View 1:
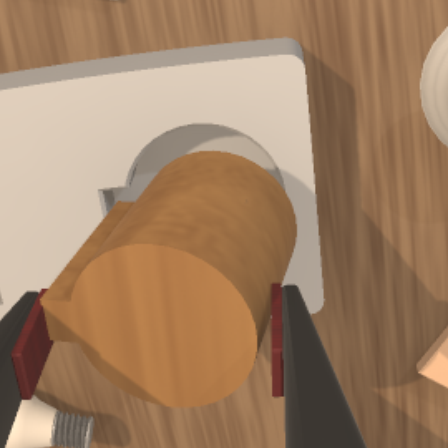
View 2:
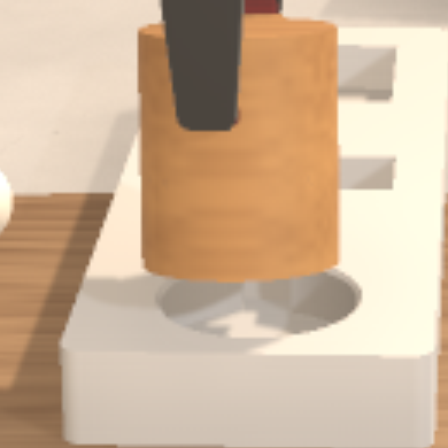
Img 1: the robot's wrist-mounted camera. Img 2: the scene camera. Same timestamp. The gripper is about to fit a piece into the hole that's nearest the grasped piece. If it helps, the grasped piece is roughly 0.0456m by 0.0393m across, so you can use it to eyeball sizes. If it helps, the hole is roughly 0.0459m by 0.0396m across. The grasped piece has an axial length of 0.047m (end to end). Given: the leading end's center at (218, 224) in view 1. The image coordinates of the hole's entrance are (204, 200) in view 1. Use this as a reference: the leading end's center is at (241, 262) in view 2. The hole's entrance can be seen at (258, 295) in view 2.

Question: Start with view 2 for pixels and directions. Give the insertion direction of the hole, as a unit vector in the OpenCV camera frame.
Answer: [0.00, 0.96, 0.28]

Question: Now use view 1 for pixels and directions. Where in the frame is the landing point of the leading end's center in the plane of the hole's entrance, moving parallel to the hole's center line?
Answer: (220, 210)

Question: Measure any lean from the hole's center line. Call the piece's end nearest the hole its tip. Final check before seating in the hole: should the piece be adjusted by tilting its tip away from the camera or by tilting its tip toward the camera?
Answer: It should be adjusted by tilting its tip 4° away from the camera.

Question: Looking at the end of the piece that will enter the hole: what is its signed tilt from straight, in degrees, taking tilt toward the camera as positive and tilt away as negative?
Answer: 4°

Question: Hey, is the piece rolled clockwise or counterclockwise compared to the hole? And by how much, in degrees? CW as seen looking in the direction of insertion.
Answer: clockwise, 4°

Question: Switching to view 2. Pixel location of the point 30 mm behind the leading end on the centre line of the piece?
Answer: (238, 112)

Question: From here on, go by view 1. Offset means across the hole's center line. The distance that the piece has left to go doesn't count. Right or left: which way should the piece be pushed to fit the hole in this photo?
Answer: It should be pushed to the left.

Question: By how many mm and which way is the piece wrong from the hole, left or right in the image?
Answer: 4.4 mm right

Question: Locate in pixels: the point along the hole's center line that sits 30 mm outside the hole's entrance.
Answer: (194, 254)

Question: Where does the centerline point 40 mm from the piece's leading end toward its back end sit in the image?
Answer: (171, 312)

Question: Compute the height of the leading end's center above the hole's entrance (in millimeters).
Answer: 8.7 mm

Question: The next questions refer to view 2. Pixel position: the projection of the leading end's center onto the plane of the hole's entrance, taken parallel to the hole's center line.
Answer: (242, 302)

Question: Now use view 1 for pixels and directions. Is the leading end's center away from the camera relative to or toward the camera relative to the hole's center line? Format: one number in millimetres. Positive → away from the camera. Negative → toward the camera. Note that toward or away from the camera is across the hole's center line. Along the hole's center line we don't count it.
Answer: 1.9

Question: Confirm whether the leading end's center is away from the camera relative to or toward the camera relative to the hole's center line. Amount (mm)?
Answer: away, 1.9 mm

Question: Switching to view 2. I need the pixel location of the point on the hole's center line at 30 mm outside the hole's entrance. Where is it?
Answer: (256, 155)

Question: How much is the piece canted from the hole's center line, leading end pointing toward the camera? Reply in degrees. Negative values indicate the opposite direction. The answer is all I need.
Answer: 11
